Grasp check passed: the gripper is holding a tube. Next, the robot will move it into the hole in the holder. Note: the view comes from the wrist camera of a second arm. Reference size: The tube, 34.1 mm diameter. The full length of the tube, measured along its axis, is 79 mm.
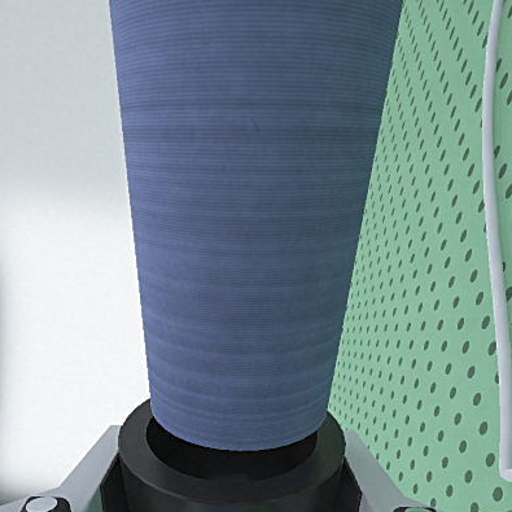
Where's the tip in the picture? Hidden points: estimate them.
x=238, y=400
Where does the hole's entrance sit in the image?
x=231, y=428
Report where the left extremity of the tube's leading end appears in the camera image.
x=152, y=397
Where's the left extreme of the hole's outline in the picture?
x=147, y=426
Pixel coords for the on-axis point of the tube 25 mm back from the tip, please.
x=244, y=261
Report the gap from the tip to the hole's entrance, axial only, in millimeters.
6.5
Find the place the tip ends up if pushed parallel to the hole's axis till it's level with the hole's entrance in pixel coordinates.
x=237, y=428
